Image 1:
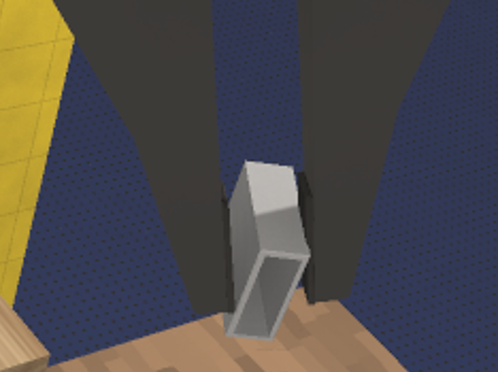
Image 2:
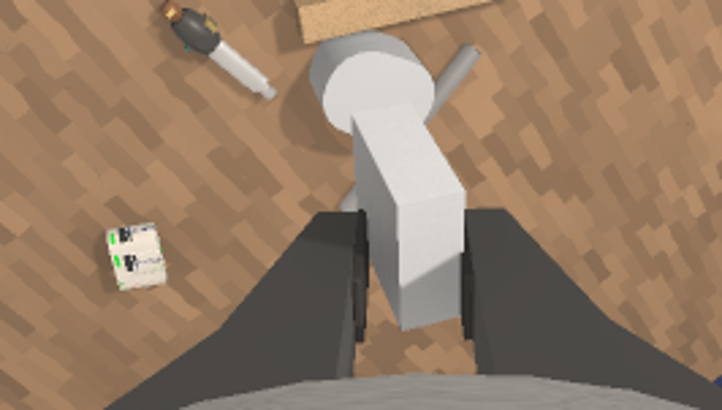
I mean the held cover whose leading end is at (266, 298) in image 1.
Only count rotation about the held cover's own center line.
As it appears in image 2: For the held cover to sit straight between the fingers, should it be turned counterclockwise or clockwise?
clockwise
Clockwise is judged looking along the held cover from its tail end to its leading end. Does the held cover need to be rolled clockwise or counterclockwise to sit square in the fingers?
clockwise
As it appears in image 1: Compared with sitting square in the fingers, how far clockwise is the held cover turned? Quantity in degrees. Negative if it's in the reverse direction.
+17.3
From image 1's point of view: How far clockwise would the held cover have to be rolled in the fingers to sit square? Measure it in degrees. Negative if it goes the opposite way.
-17.3
